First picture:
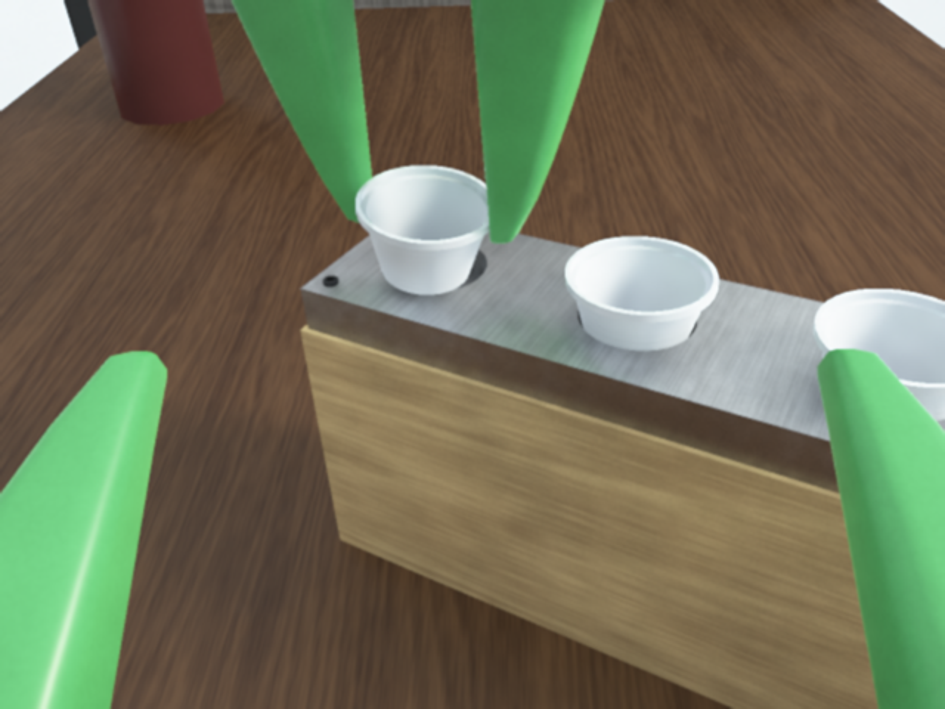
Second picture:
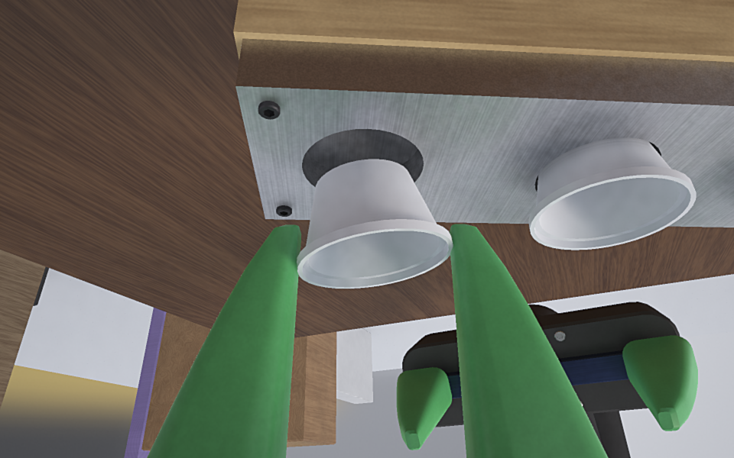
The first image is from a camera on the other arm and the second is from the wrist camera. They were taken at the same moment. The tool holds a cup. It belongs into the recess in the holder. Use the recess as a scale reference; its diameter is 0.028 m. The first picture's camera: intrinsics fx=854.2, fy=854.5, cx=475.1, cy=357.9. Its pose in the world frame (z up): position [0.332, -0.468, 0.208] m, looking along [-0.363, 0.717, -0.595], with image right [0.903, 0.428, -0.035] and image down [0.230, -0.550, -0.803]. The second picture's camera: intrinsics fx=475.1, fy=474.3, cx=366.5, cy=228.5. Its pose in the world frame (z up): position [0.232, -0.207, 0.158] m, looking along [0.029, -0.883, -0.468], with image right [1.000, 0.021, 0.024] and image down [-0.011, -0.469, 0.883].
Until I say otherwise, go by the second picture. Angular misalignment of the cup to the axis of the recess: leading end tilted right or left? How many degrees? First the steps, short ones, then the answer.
Leading end at [362, 185]
10 mm back along its center line: [369, 223]
If it were straight, that would be at [363, 222]
The difference has a component of 5.6 px right
At about 4.37 px/mm, that's 5.6 / 4.37 = 1.3 mm
Its back end leans asin(1.3 / 10) = 7° that way, so its leading end points left
Answer: left, 7°
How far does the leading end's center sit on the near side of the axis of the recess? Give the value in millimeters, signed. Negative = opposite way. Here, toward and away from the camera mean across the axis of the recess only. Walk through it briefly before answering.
The second picture: leading end at [362, 185], recess at [362, 168]
The first picture: leading end at [425, 267], recess at [434, 264]
Let g be the gap along the axis, d the offset away from the second picture's camera, and s the offset to the right in the second picture
s ≈ -0.1 mm
In the second picture it looks 4.2 mm out along the axis: 0.82 g + 0.58 d = 4.2
In the first picture it looks -0.6 mm out along the axis: 0.86 g - 0.44 d - 0.24 s = -0.6
Solving: g = 1.7 mm, d = 4.8 mm
Answer: -4.8
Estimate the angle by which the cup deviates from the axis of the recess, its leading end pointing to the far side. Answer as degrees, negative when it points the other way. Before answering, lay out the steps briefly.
If it were straight, the cup would be seen about 57° from end-on
It's seen about 61° from end-on
Its back end leans 61 - 57 = 4° to the far side, so its leading end points to the near side
Answer: -4
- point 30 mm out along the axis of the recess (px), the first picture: [426, 157]
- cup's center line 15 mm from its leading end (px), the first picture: [426, 218]
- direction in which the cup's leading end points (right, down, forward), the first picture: [-0.06, 0.73, 0.68]
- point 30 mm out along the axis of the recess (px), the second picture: [365, 290]
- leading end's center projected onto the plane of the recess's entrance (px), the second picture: [362, 179]
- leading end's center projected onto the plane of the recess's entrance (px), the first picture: [426, 273]
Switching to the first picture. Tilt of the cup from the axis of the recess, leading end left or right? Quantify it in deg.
left, 5°
